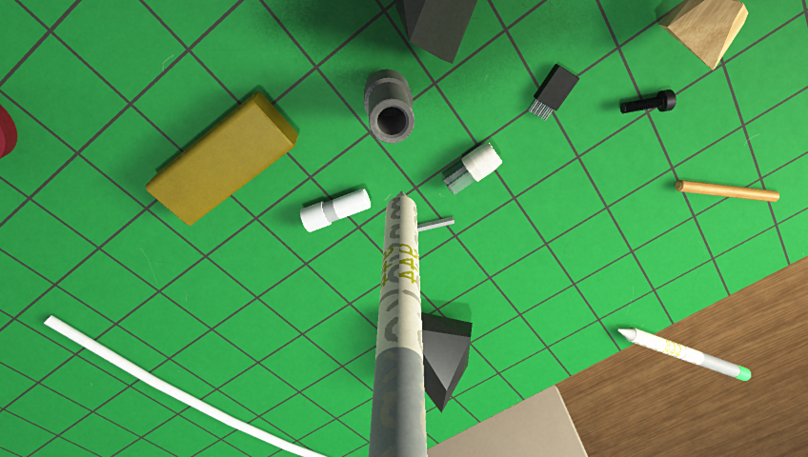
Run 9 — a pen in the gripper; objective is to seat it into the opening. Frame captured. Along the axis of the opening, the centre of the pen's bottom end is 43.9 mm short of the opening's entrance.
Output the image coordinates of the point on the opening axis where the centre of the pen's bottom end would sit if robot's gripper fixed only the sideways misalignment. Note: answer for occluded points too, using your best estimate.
[398, 161]
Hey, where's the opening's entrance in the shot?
[391, 121]
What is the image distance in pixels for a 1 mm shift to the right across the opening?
2.3
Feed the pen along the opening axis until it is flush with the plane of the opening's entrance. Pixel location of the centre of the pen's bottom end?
[394, 148]
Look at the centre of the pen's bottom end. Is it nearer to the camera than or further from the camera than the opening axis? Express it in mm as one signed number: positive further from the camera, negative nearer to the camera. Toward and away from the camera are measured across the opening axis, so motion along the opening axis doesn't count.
12
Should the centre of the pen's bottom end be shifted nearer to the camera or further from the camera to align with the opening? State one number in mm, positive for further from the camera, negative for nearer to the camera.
-12
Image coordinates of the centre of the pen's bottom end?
[401, 192]
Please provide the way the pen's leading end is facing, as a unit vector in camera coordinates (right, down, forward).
[0.00, -0.53, 0.85]
